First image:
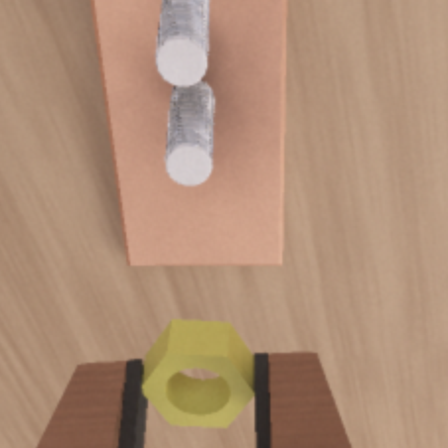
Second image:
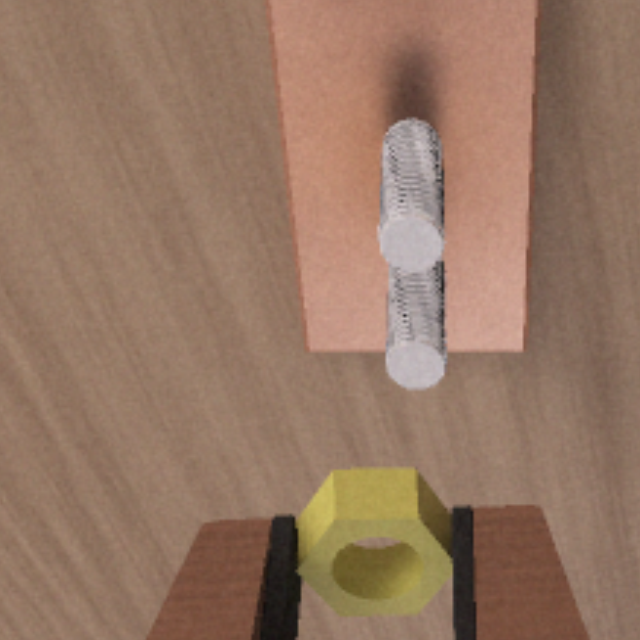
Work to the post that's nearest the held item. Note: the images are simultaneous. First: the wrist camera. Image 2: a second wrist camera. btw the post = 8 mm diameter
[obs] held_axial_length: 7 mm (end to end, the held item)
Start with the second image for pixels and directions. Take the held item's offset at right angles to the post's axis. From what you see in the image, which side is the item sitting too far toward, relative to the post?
The left
